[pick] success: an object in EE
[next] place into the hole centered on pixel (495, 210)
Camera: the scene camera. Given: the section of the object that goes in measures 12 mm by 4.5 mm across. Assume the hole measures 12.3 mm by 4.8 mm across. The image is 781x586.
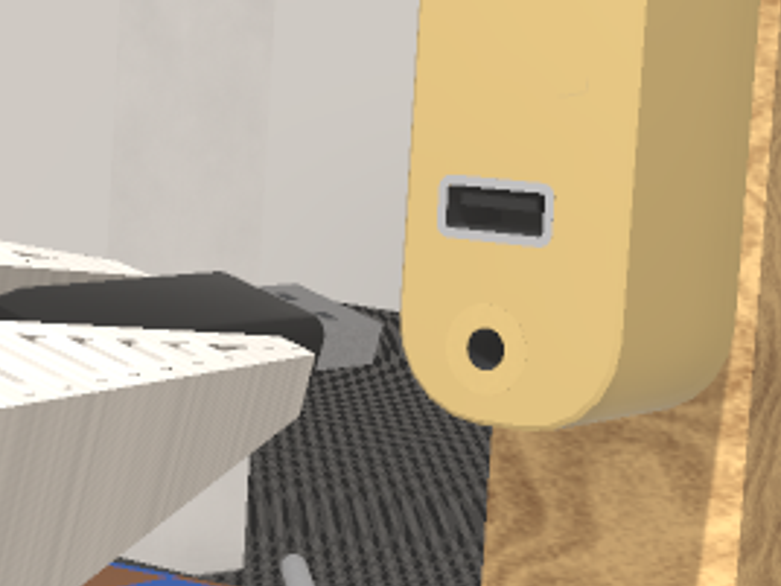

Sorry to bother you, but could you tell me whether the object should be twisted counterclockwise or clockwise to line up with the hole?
Counterclockwise

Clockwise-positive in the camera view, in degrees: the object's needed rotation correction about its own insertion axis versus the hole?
-14.6°

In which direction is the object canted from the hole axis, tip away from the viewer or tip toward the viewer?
Toward

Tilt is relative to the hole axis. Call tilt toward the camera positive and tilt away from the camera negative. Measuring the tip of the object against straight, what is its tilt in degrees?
+3.6°

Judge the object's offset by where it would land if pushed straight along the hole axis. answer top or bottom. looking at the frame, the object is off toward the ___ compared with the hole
bottom

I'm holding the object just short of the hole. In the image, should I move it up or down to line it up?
up

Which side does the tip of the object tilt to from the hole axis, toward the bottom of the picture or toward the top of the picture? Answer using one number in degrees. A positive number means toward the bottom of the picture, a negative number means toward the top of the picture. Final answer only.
0.6

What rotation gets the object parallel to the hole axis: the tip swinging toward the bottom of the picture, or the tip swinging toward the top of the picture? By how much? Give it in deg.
Up, 0.6°

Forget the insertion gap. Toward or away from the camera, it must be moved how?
Toward the camera

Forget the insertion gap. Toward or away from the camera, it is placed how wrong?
Too far away from the camera

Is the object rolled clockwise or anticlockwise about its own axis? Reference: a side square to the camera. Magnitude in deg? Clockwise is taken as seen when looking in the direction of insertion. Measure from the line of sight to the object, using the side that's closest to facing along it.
Clockwise, 26.0°

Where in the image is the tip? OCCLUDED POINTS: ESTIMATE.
[333, 323]

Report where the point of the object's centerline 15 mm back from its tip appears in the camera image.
[243, 332]

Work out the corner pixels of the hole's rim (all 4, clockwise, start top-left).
[448, 183], [545, 193], [542, 237], [445, 227]

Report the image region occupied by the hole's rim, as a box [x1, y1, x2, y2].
[445, 183, 545, 237]

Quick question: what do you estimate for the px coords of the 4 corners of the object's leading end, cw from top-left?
[295, 282], [384, 324], [373, 365], [284, 322]

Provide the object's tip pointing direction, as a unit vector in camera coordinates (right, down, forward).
[0.68, -0.08, 0.73]

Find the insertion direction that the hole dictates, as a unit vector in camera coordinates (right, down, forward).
[0.63, -0.08, 0.77]

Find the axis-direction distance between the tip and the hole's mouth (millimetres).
31.3 mm

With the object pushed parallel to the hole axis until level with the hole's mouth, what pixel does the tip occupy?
[490, 304]

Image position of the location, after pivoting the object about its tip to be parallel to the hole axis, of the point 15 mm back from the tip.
[251, 333]
